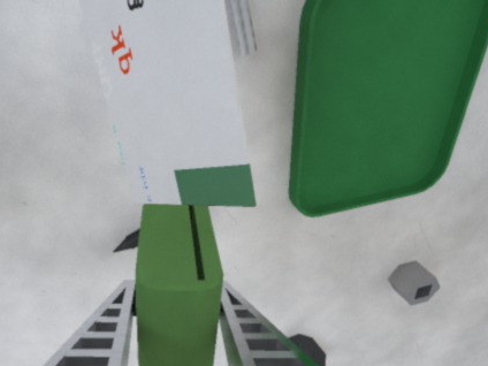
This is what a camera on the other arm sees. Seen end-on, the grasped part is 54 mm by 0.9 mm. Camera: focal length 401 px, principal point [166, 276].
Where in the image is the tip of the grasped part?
[183, 204]
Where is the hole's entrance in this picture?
[195, 233]
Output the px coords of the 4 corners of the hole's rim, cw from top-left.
[187, 201], [193, 201], [205, 279], [197, 279]
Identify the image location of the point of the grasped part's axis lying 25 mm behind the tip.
[163, 113]
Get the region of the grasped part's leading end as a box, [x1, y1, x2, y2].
[135, 202, 252, 207]
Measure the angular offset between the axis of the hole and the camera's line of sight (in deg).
63
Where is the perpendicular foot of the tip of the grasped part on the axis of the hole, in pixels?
[197, 190]
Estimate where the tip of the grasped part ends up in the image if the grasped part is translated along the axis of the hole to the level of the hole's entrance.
[181, 250]
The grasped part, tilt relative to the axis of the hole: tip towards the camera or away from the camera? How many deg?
11° towards
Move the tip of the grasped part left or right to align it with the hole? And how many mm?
3.9 mm right
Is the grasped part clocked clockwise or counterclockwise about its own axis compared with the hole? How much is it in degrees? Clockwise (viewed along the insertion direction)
38° counterclockwise
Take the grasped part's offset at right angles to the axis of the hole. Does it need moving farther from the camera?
Yes.
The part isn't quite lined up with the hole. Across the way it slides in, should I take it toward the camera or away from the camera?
away
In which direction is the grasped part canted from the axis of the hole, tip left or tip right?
Right
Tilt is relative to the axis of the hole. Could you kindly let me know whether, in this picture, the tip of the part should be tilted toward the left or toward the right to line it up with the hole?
The tip should be tilted toward the left.
